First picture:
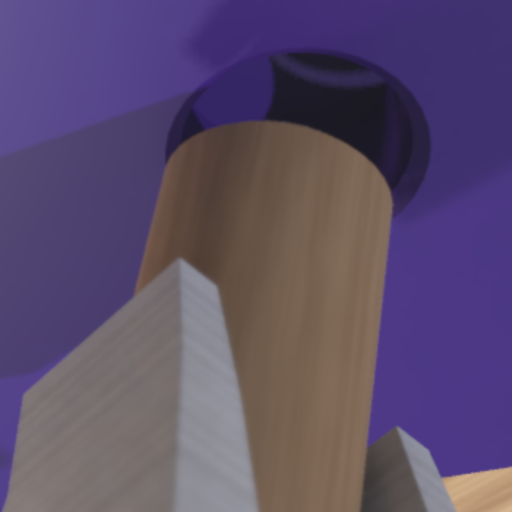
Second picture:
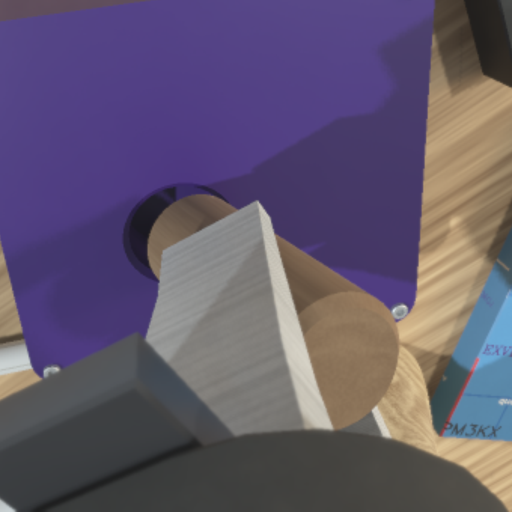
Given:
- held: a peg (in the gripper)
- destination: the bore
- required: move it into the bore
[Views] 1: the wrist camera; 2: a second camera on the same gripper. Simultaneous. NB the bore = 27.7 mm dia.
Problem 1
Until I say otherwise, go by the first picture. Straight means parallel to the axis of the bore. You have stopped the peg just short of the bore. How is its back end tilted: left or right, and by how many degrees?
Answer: Left, 12°
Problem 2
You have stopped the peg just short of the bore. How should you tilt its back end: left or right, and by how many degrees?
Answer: Right, 12°
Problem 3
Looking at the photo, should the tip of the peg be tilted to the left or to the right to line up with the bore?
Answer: To the left.
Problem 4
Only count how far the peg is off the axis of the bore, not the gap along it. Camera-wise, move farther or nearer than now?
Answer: Nearer
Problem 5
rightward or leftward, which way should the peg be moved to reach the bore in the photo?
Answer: rightward
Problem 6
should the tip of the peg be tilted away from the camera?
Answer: yes
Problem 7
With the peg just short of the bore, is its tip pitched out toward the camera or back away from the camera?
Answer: Out toward the camera
